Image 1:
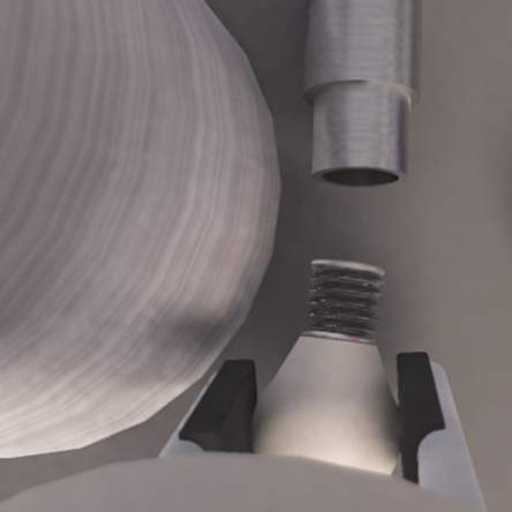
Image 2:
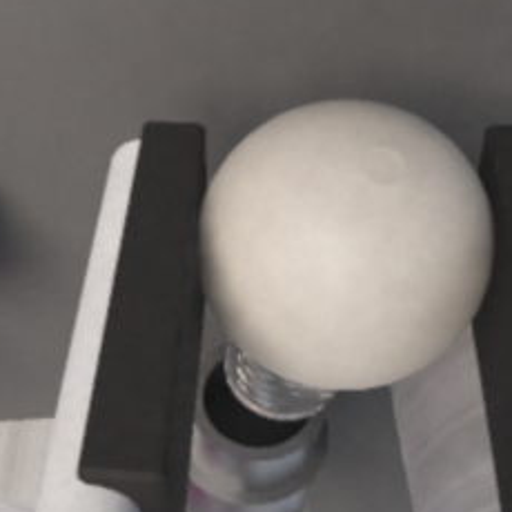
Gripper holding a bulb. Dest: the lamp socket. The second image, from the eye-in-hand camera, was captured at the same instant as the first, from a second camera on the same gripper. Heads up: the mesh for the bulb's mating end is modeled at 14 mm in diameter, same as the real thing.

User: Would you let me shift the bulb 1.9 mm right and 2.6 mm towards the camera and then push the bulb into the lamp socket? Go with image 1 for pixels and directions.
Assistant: Not yet. That move goes the wrong way. Swing the bulb's tail end 6 degrees right, pivoting on its leading end. Move the bulb 1.9 mm right and 2.6 mm away from the camera. Then slide it straight in.

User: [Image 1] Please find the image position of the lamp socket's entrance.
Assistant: (360,177)

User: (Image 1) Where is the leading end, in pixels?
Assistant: (348,265)

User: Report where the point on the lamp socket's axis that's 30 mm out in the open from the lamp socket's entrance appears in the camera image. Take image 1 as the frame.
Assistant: (356,338)

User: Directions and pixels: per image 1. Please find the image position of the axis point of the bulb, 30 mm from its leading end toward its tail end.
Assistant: (327,429)

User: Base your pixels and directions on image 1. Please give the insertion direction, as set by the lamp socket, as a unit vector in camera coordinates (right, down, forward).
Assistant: [0.02, -1.00, 0.07]

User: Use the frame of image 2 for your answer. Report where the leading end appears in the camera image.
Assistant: (282,368)

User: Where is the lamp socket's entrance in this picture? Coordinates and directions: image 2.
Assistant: (258,397)

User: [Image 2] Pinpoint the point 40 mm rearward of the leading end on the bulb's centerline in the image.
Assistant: (371,191)

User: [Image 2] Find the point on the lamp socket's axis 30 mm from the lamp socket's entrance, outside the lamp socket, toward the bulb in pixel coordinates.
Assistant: (276,298)

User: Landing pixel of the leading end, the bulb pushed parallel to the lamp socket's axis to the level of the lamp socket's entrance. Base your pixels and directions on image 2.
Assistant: (271,416)

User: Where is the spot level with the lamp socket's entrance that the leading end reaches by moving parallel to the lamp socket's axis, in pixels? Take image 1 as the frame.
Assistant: (350,174)
